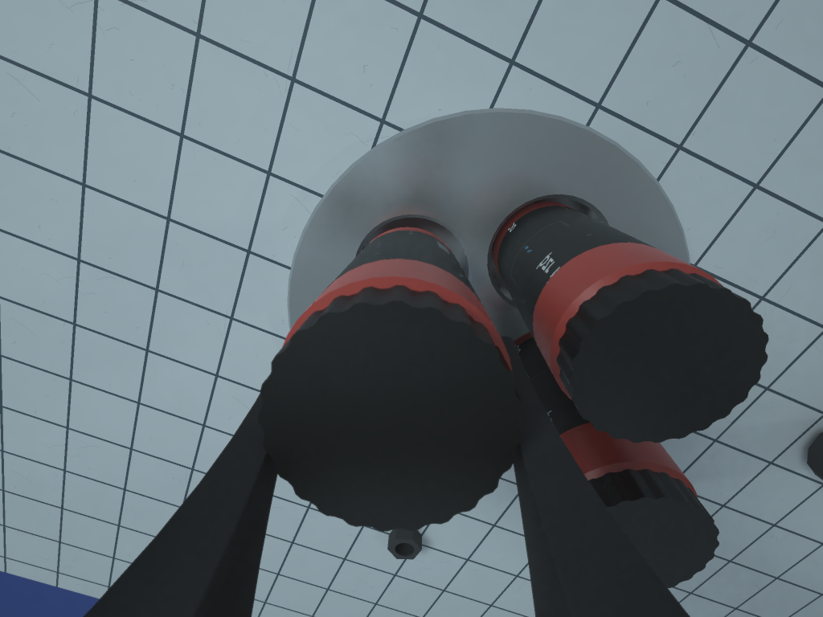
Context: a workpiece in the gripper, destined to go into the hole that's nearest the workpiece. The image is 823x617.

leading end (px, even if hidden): (407,279)
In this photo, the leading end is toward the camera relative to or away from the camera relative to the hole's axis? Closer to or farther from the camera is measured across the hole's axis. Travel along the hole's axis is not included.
toward
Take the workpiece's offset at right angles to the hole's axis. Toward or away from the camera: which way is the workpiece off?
Toward the camera
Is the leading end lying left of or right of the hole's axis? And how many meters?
left, 0.003 m
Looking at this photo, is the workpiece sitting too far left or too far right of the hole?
It's sitting too far left.
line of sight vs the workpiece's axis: 12.8°
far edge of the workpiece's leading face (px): (401,324)
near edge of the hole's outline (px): (420,218)
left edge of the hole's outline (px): (357,267)
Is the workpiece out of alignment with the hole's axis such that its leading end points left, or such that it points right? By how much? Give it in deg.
left, 0.5°
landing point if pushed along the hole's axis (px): (408,270)
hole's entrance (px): (412,274)
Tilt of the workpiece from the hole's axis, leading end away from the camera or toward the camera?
away
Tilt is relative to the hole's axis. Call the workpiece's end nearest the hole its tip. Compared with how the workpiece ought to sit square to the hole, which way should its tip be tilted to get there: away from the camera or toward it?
Toward it
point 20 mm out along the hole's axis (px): (411,286)
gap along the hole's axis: 0.015 m
